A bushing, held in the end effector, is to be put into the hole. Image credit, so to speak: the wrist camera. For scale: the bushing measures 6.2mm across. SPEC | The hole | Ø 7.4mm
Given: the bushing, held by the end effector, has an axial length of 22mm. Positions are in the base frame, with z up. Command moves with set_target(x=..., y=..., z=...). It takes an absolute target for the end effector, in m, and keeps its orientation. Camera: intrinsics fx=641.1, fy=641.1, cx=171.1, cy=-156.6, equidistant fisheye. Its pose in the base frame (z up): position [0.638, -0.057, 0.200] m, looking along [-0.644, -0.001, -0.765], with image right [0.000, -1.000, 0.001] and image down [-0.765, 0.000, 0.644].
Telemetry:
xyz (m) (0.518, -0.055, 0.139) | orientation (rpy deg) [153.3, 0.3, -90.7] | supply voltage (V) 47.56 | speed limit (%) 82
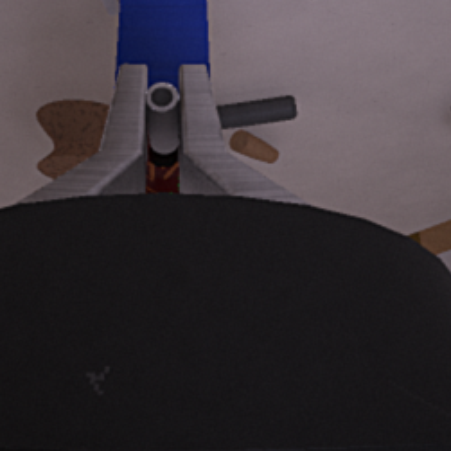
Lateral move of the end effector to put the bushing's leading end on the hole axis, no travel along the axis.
set_target(x=0.518, y=-0.055, z=0.138)
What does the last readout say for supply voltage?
47.56 V
